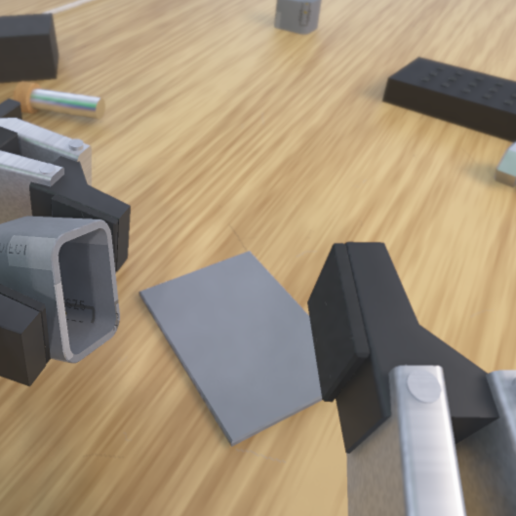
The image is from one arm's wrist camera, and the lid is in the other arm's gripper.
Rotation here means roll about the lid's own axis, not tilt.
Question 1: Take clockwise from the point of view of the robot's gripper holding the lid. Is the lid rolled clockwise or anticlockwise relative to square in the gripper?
Anticlockwise
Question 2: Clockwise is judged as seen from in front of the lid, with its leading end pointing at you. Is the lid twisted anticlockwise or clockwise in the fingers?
Clockwise
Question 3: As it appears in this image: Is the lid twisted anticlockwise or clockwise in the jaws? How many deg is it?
Clockwise, 21.8°
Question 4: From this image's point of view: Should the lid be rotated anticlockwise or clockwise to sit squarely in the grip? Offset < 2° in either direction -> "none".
Anticlockwise
